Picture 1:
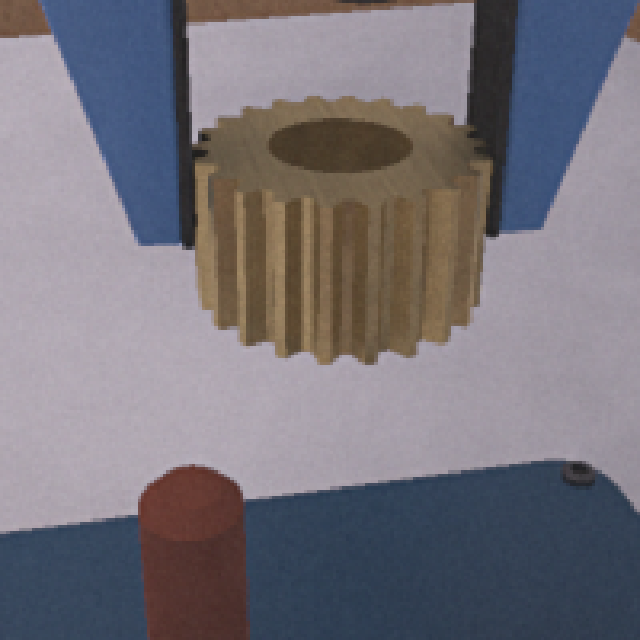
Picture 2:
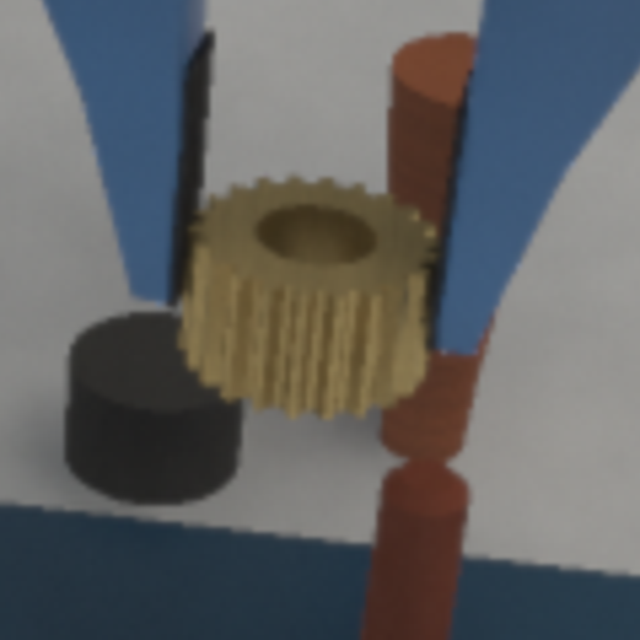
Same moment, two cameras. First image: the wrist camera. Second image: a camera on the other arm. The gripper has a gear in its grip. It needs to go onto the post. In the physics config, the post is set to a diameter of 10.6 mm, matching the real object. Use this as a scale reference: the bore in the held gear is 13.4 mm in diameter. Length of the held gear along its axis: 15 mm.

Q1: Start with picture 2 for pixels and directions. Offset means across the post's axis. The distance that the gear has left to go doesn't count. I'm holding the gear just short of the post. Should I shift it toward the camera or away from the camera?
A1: I should shift it away from the camera.
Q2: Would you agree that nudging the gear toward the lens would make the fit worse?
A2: Yes
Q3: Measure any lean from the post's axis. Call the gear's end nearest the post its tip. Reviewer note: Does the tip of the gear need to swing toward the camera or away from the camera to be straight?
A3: The tip needs to swing 1.5° away from the camera.
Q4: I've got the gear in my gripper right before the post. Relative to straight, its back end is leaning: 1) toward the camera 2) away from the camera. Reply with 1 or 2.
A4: 2
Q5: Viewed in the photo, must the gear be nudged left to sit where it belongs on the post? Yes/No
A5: No
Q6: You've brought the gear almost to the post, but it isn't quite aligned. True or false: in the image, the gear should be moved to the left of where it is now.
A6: False
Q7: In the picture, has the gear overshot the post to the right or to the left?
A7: It has overshot to the left.
